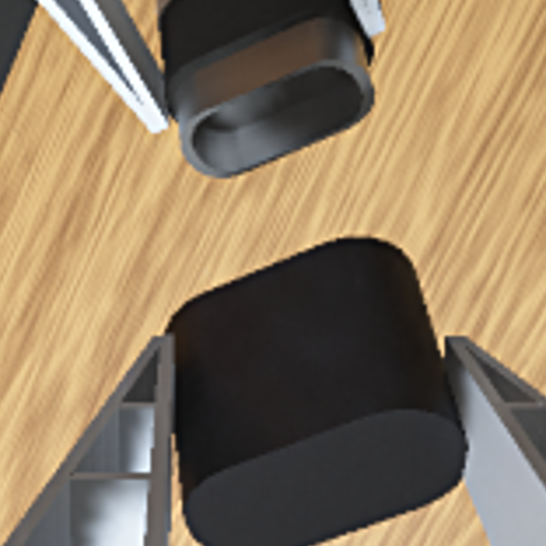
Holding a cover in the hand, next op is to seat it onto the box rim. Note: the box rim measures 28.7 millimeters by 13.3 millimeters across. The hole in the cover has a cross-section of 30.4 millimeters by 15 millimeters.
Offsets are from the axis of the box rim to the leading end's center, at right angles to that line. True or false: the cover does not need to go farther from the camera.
True
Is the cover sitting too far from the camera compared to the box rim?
Yes
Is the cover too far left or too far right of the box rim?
left
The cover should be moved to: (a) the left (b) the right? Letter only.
b
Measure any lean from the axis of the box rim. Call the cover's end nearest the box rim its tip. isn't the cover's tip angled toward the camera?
no
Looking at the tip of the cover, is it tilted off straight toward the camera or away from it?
Away
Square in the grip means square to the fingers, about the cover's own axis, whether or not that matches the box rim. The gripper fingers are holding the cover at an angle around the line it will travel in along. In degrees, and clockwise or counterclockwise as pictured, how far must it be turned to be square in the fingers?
26 degrees, clockwise
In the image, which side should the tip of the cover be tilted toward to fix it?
Right
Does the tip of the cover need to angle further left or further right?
Further right
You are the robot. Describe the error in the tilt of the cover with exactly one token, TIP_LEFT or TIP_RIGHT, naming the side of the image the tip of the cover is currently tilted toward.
TIP_LEFT
